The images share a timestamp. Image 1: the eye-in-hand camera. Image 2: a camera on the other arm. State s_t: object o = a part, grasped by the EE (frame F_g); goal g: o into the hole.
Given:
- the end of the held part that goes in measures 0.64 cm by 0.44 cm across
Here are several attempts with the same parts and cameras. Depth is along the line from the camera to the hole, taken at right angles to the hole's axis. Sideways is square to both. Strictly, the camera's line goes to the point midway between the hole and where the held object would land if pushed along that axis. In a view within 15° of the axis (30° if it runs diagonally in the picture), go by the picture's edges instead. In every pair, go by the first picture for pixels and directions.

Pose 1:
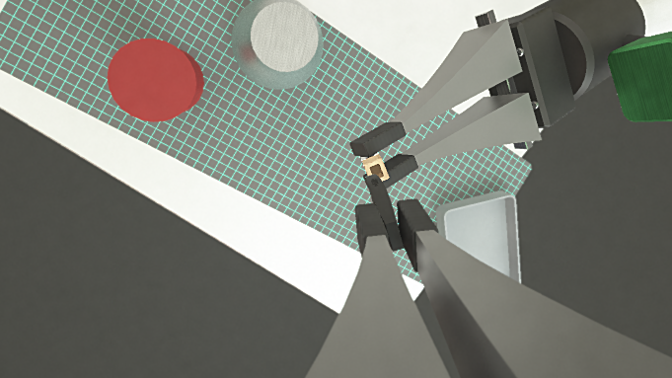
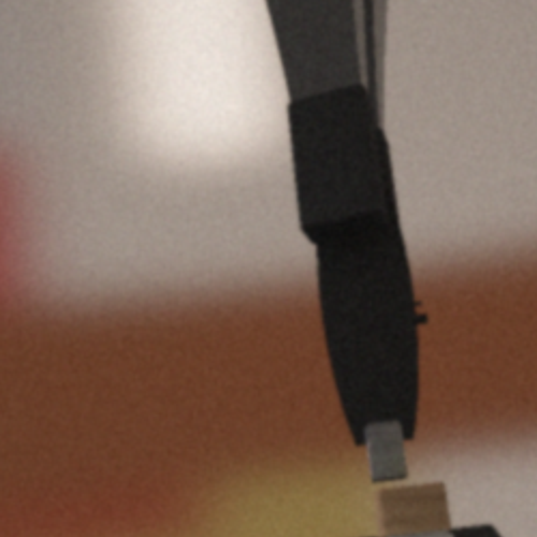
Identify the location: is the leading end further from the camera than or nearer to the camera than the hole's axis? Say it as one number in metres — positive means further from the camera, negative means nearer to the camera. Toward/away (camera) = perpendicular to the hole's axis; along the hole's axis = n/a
+0.002
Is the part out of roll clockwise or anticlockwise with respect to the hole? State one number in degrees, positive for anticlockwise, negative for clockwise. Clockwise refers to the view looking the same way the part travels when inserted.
-6
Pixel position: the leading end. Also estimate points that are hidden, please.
(371, 181)
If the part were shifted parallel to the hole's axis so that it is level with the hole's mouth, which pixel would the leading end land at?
(370, 179)

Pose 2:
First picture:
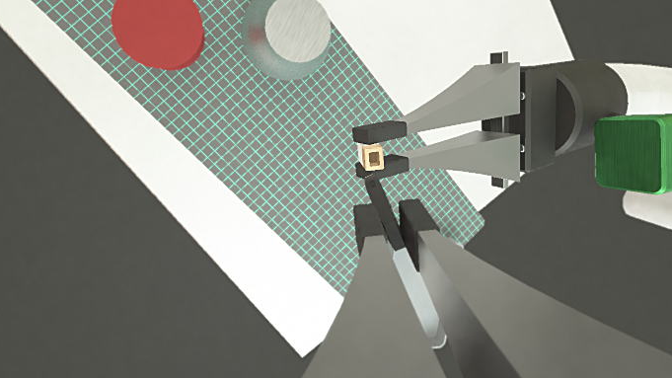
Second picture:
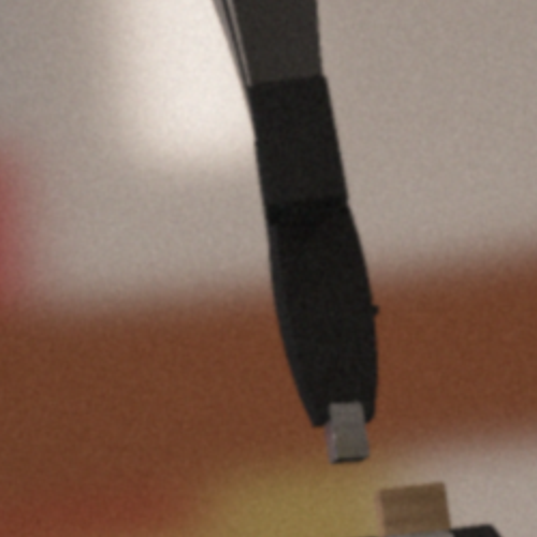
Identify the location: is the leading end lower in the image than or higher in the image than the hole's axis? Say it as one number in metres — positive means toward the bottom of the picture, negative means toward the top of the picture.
+0.009
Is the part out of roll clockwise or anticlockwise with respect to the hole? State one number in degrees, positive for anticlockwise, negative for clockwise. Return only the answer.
+18
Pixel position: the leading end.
(371, 181)
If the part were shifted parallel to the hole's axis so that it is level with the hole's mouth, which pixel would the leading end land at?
(369, 177)

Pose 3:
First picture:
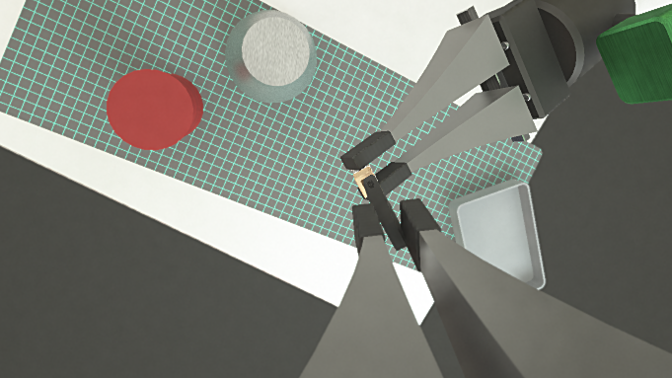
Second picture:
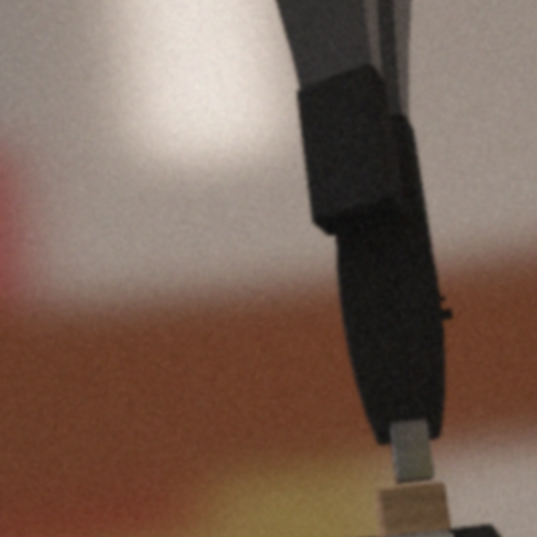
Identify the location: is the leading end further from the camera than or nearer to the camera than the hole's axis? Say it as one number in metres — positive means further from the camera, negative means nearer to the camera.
-0.001
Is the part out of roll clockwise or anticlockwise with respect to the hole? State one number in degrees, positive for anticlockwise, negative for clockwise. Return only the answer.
-1
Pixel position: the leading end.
(371, 181)
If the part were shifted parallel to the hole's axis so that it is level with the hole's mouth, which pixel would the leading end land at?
(371, 180)
